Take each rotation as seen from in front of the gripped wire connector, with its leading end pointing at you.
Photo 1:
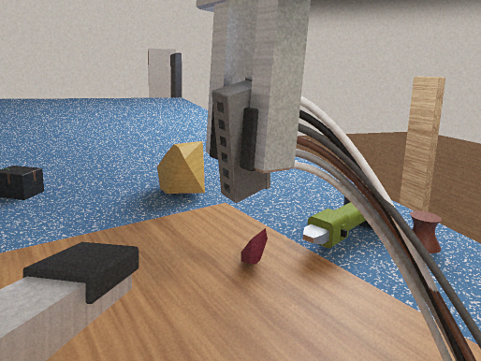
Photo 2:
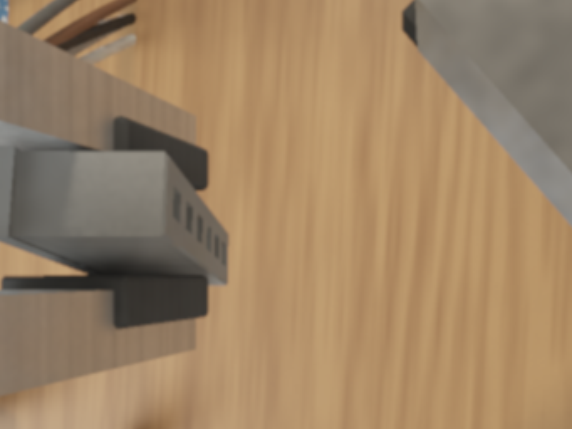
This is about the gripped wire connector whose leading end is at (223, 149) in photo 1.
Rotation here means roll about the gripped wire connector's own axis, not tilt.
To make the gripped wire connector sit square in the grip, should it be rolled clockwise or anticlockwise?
anticlockwise
